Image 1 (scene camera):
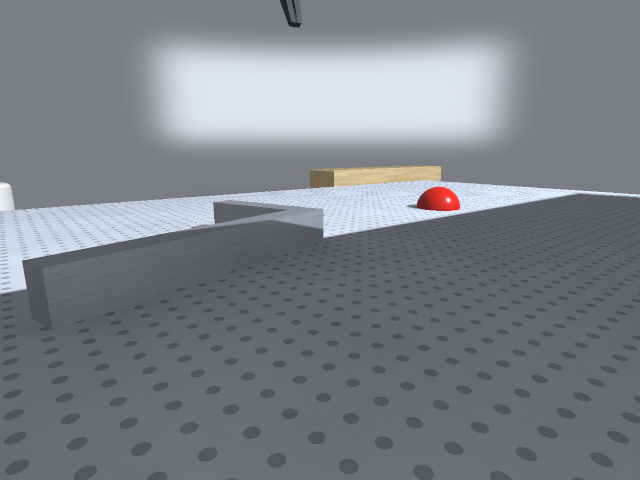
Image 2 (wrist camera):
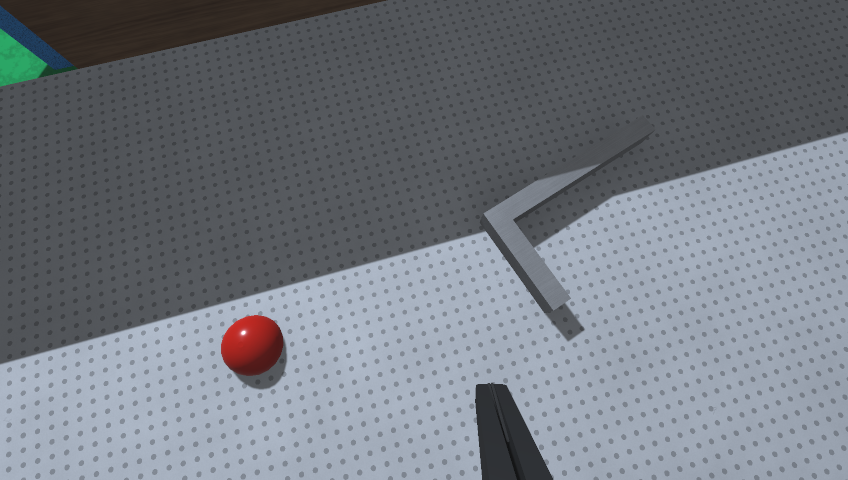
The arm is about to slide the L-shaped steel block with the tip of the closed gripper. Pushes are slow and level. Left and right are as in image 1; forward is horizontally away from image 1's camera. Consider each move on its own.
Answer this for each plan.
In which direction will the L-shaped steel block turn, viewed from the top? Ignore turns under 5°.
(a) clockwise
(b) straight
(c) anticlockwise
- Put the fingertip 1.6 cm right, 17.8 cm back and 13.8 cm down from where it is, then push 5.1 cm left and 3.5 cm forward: a
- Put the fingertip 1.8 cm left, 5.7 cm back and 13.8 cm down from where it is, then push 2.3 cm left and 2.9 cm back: c
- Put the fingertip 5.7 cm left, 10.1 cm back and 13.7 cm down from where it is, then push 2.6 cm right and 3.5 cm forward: a
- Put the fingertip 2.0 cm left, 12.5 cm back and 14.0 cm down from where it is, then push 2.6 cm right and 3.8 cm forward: b
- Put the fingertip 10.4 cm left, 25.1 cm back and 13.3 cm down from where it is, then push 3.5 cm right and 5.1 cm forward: b
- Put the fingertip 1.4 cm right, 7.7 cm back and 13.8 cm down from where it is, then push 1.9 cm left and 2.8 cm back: b
